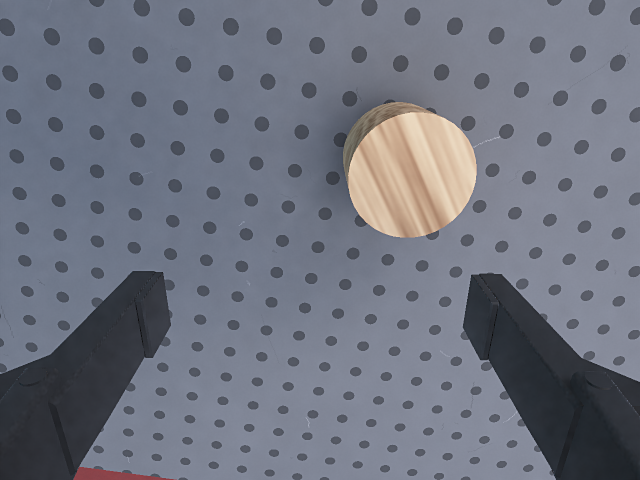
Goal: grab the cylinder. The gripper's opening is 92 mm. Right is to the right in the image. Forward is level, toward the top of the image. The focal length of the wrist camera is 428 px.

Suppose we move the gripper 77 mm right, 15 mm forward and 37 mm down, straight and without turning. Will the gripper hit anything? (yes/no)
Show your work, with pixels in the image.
Path of the gripper's tip: [317, 300] to [524, 213]
Height above the table: 60 mm to 23 mm
After 67 mm, a finger hits the cylinder at [357, 208].
Answer: yes

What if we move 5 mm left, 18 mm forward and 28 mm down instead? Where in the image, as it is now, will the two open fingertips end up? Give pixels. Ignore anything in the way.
[172, 213] and [435, 215]

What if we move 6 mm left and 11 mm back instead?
[153, 329] and [442, 331]

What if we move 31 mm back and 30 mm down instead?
[202, 328] and [432, 329]

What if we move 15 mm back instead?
[174, 339] and [460, 341]

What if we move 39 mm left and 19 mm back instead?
[55, 350] and [338, 352]

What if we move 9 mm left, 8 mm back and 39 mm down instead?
[180, 266] and [411, 267]

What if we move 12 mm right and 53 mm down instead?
[236, 234] and [454, 235]
